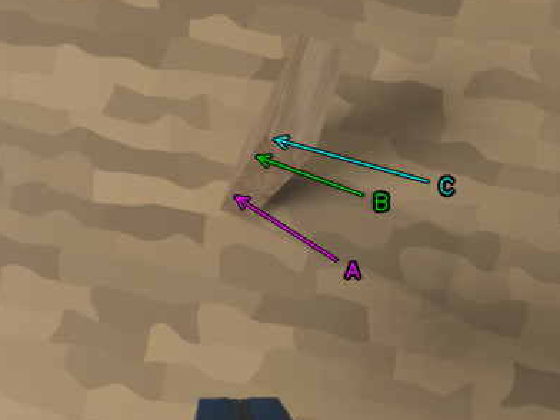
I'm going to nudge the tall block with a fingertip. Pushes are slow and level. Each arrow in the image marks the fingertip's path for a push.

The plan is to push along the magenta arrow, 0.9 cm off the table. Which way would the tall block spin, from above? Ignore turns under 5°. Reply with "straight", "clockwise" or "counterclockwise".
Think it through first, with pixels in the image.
The push goes from (336, 259) to (236, 197).
In the image, it goes mostly left.
The center of mass is at (268, 149). Projected to the push's height, it's at (249, 176).
The push's line passes below the center of mass.
Pushing left, below the center of mass, turns it clockwise.
Answer: clockwise
